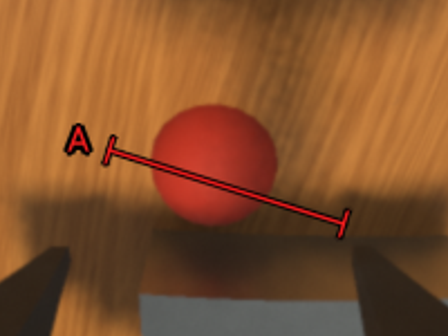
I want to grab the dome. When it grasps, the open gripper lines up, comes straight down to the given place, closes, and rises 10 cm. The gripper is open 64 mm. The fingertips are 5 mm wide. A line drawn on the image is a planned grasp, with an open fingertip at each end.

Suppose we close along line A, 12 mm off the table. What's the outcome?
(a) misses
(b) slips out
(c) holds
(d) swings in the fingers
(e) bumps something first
b
